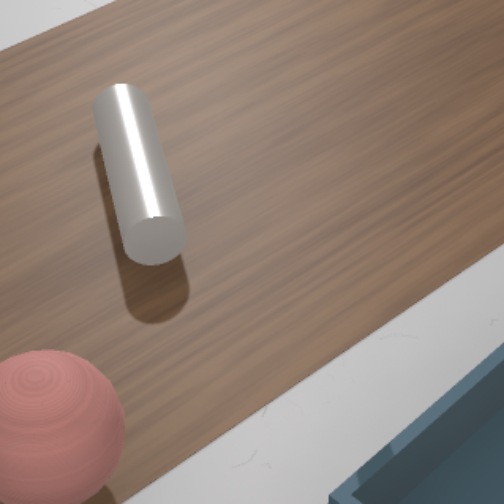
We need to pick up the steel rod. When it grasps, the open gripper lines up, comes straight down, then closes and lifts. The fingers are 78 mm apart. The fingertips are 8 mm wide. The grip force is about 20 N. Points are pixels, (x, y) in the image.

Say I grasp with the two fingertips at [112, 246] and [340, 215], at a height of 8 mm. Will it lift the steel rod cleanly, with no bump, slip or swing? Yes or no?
No
